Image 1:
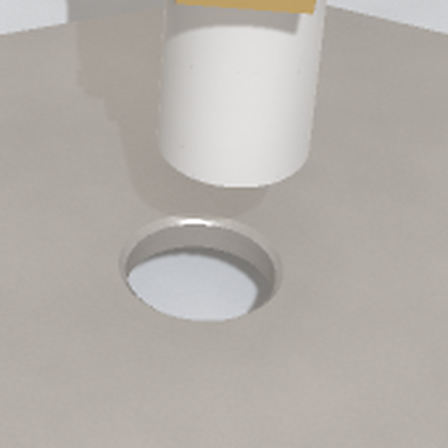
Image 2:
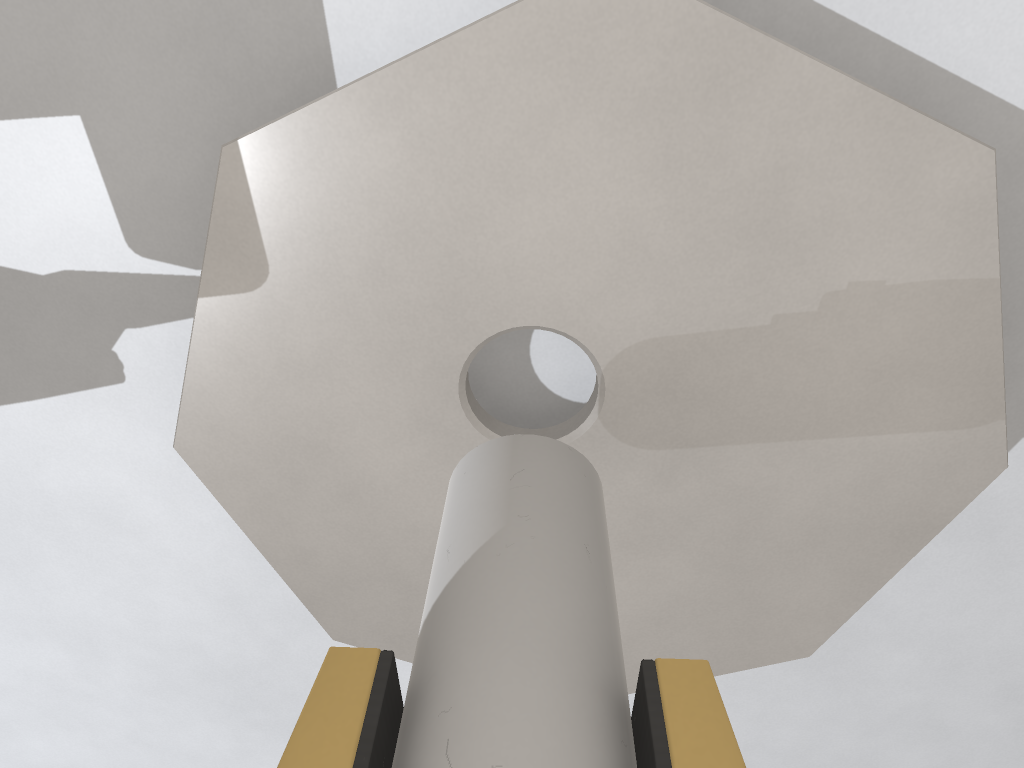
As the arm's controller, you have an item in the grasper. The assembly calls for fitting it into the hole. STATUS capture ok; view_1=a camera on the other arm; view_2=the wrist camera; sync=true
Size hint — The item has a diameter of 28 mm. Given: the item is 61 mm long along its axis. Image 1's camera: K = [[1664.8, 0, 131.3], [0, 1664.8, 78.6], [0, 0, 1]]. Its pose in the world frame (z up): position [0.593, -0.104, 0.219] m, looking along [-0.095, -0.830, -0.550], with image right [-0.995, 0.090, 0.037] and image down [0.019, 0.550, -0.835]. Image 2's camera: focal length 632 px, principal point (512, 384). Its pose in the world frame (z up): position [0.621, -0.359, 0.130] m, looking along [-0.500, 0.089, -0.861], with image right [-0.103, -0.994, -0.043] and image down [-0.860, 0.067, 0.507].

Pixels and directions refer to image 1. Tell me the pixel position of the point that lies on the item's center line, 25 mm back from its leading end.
(242, 25)
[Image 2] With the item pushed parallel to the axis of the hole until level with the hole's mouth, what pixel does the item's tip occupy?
(528, 408)
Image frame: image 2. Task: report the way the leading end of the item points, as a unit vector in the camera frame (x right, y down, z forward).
[0.04, -0.51, 0.86]
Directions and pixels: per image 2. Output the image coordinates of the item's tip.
(525, 497)
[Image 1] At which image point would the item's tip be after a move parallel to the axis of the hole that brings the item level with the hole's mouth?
(222, 267)
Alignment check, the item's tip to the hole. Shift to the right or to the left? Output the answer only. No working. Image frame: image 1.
left
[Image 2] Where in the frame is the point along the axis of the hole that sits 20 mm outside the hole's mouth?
(529, 446)
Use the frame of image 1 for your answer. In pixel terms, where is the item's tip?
(233, 141)
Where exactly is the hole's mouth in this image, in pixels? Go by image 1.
(201, 265)
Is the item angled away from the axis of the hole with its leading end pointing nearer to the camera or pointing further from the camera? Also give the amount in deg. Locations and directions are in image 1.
0.0°
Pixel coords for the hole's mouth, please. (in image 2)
(531, 392)
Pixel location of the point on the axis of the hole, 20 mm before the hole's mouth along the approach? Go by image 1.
(207, 182)
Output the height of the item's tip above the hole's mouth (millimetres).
30.0 mm
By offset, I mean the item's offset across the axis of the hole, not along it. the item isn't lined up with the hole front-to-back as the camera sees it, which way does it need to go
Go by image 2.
forward, toward the camera
